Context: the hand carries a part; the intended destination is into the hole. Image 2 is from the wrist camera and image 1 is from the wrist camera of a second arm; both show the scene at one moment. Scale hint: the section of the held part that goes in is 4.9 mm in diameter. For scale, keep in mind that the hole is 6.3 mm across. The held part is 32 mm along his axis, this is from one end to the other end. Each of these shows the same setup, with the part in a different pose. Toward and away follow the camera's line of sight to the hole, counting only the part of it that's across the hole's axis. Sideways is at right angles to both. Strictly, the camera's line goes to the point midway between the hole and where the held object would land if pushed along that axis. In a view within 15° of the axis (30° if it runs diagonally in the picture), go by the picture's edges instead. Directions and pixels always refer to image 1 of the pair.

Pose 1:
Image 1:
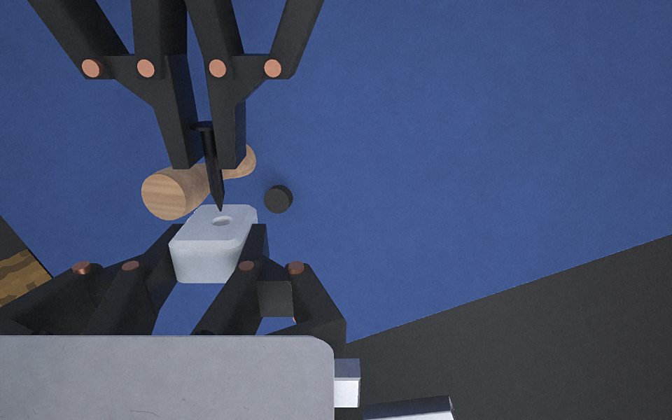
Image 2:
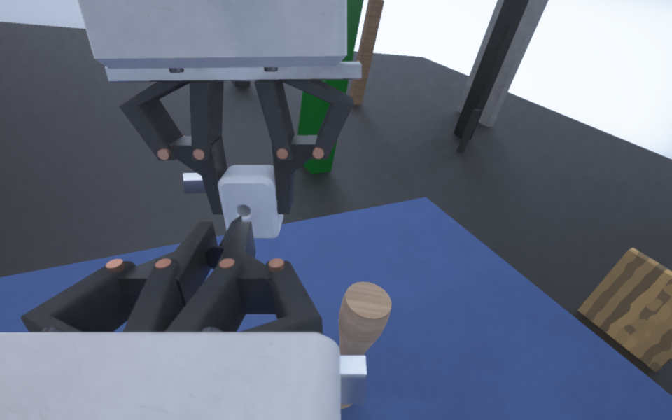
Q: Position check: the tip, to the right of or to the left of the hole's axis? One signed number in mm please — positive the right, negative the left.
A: 0
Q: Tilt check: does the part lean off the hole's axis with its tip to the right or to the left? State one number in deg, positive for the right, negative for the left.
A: 0
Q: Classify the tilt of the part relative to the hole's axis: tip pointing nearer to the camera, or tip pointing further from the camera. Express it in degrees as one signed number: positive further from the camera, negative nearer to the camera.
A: 0

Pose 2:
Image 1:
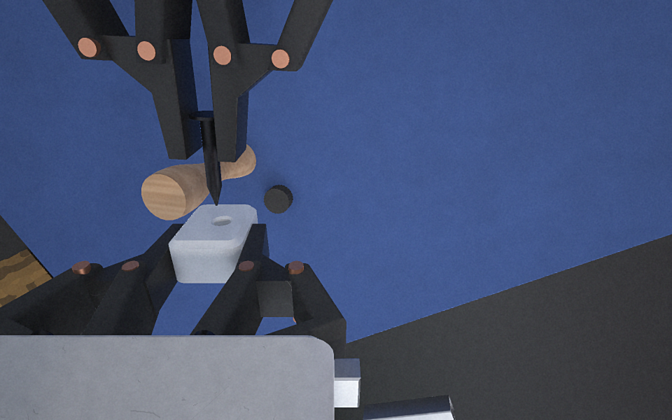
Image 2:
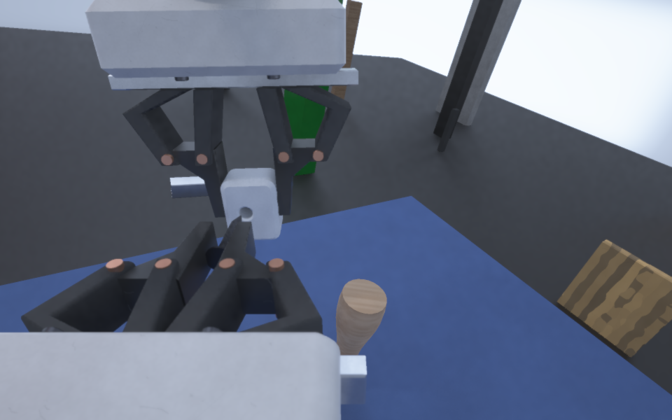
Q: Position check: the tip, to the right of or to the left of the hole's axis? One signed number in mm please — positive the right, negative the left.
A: -1
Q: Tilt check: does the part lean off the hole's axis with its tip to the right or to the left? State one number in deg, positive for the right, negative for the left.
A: -3

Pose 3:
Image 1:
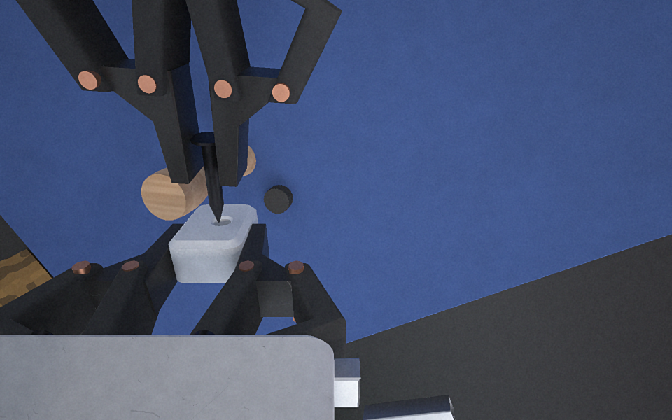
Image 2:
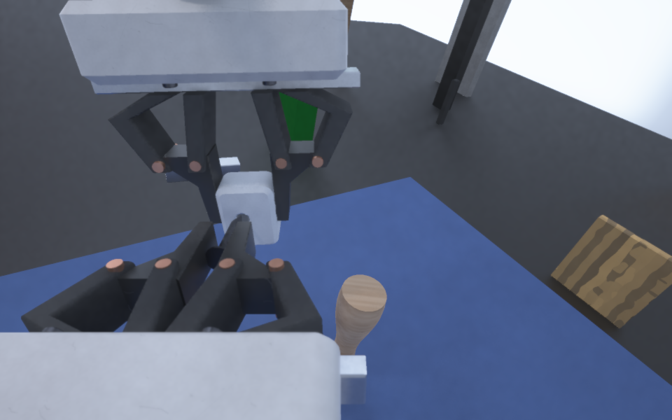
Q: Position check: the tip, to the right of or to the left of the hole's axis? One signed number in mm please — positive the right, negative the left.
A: -1
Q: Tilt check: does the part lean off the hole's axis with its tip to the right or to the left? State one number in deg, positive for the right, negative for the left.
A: -2
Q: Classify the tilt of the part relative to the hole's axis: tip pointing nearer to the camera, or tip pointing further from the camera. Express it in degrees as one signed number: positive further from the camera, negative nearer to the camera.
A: 5

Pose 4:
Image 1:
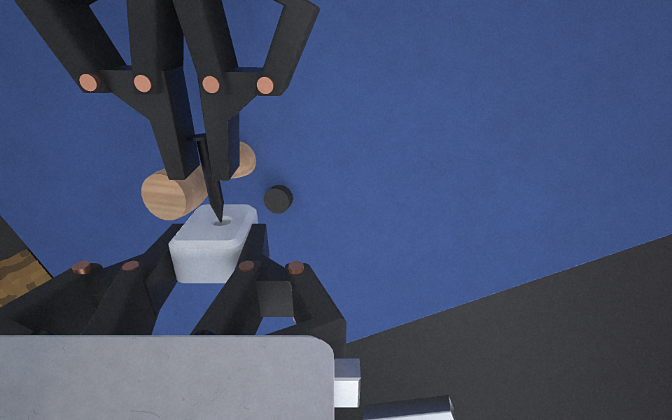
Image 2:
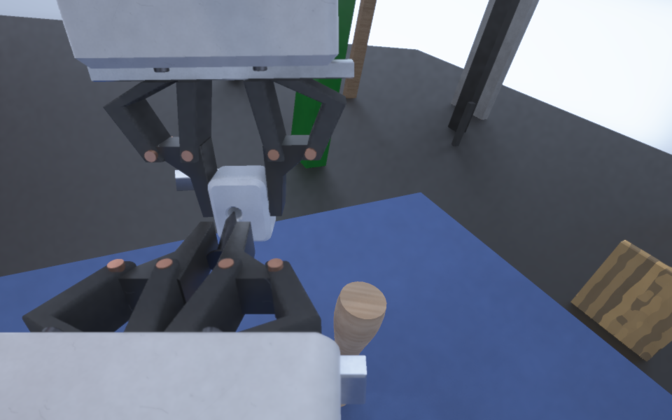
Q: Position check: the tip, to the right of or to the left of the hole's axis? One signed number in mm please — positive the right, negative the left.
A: 0
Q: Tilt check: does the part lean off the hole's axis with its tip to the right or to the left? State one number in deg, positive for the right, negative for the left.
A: 2
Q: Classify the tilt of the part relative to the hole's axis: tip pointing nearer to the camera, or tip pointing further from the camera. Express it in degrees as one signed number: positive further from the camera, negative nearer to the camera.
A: -6

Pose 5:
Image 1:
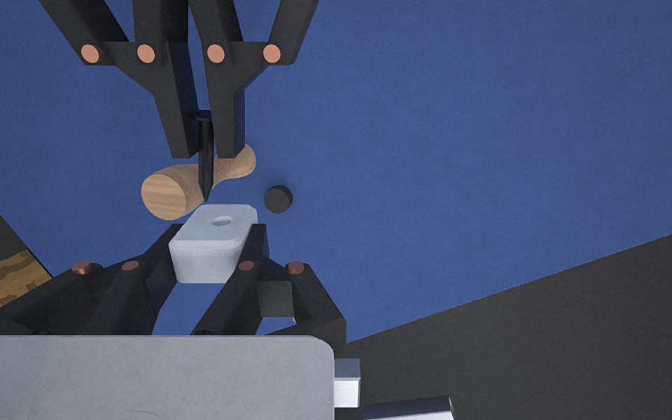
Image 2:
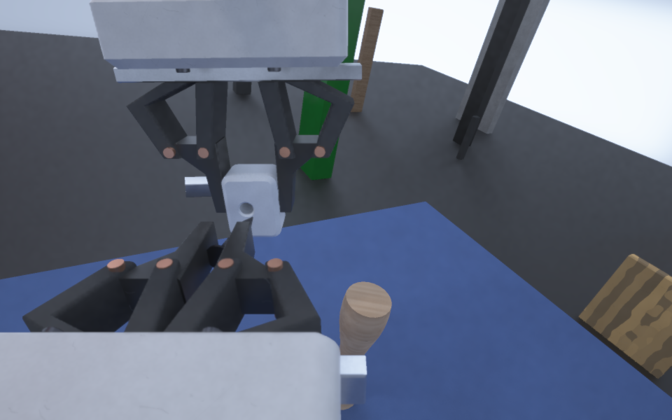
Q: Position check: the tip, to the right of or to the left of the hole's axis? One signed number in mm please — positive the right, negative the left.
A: -4
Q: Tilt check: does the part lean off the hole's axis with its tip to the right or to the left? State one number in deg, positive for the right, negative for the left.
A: -9
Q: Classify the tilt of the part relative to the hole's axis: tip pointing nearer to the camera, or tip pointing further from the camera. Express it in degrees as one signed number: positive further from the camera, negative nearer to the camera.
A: 4

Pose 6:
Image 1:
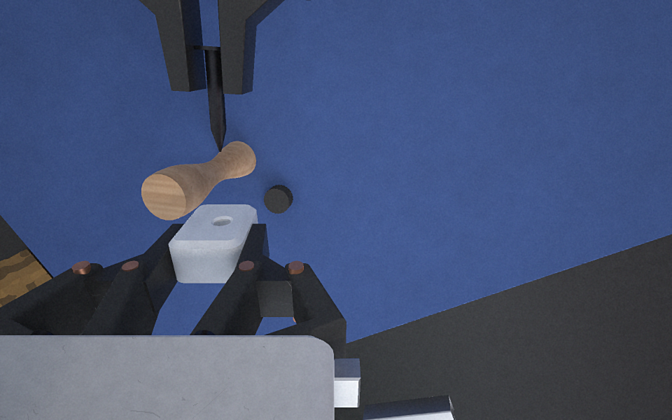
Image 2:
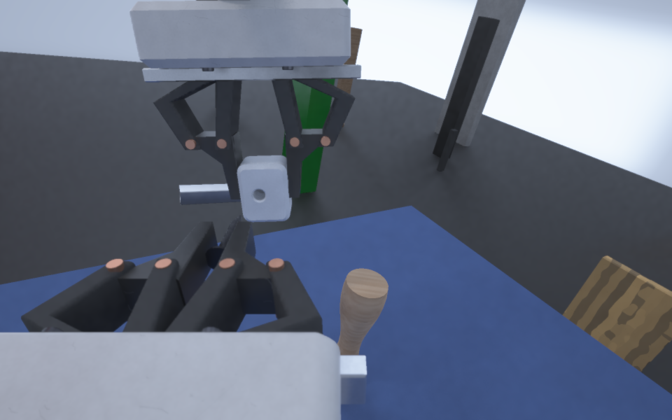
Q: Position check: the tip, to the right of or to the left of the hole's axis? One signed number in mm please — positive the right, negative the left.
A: 3
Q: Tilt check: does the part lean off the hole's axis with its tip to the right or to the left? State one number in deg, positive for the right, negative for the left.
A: -4
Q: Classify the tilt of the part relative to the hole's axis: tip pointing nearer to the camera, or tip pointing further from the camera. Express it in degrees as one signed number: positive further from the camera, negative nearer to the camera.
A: -2
